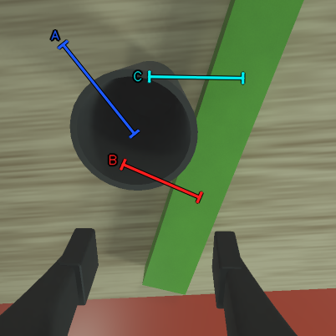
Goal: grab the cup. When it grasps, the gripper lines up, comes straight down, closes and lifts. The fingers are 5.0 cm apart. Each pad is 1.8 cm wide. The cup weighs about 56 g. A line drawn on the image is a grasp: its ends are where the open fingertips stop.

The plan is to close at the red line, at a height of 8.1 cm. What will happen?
A finger hits the cup on the way in.
